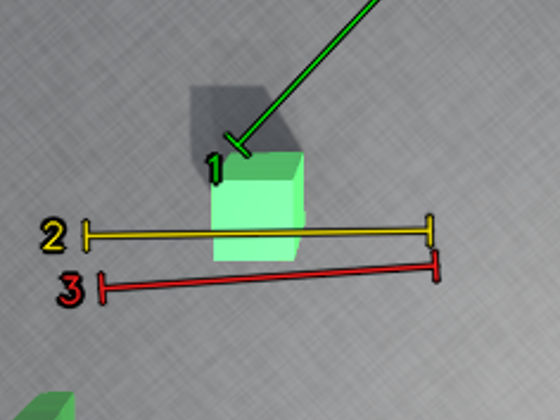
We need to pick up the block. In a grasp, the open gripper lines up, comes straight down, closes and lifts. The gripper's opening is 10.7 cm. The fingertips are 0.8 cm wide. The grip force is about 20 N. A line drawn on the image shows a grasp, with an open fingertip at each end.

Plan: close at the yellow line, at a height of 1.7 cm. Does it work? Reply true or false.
true
